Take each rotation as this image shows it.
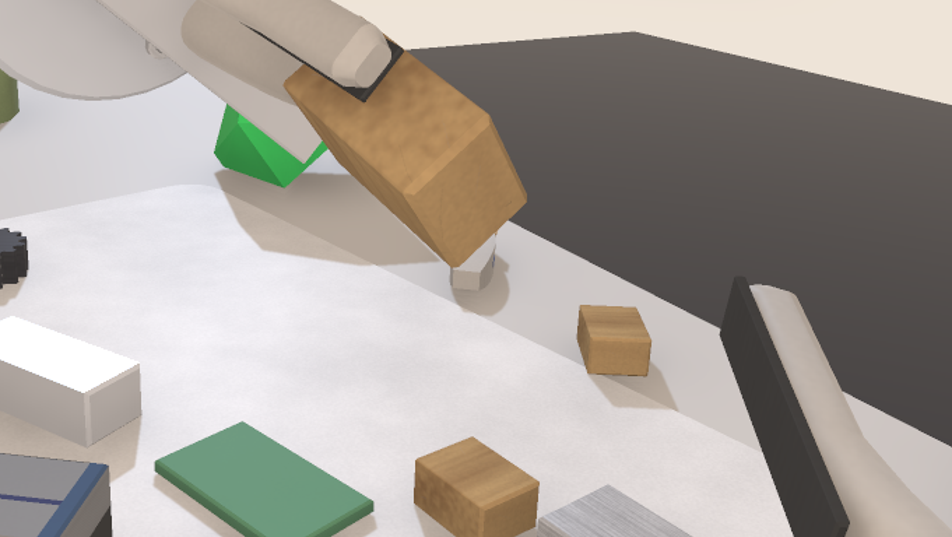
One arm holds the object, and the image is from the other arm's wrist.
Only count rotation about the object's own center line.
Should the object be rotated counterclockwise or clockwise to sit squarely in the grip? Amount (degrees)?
Counterclockwise, 9°
